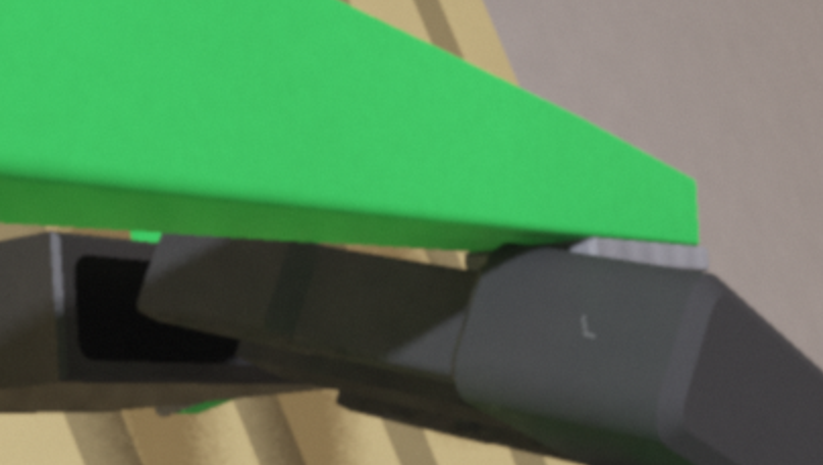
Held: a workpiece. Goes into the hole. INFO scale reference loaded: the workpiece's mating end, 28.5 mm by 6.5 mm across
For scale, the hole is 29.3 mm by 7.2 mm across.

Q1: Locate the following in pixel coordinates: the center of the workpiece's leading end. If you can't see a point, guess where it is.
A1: [269, 324]

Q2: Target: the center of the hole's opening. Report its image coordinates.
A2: [229, 315]

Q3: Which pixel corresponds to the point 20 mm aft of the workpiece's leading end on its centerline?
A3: [494, 369]

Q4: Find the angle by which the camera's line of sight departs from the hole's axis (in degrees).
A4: 47

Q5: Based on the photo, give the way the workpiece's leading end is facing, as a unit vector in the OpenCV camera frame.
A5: [-0.83, -0.19, 0.52]

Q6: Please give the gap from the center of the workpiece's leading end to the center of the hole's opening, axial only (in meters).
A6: 0.0044

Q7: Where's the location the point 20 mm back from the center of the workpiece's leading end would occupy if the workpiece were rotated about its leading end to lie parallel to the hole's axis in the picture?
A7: [494, 293]

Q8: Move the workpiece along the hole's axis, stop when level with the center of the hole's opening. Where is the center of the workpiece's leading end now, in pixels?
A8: [225, 329]

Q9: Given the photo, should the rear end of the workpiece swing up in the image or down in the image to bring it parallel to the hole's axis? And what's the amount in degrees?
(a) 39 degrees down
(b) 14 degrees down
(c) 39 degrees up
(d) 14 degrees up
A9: d

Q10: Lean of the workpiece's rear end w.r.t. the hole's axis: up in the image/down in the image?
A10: Down

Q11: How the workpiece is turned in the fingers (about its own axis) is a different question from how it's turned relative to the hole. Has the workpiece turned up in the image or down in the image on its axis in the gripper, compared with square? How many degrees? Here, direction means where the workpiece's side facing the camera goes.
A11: 18 degrees up

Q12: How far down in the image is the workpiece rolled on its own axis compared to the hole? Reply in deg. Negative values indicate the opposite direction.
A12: -16

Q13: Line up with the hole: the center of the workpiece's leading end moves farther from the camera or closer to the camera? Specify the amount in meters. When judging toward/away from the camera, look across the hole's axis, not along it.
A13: 0.0007 m farther

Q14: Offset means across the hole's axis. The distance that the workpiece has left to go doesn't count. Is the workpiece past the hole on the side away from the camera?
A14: No
